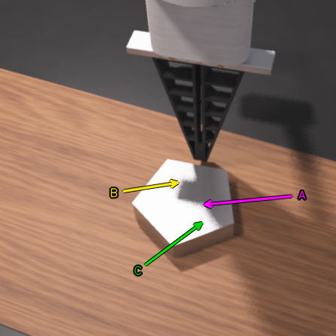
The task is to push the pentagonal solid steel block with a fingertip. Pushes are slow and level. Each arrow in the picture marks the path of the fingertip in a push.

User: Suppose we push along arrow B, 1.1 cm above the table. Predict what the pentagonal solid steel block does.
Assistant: It slides, and turns clockwise by about 25° (seen from above).
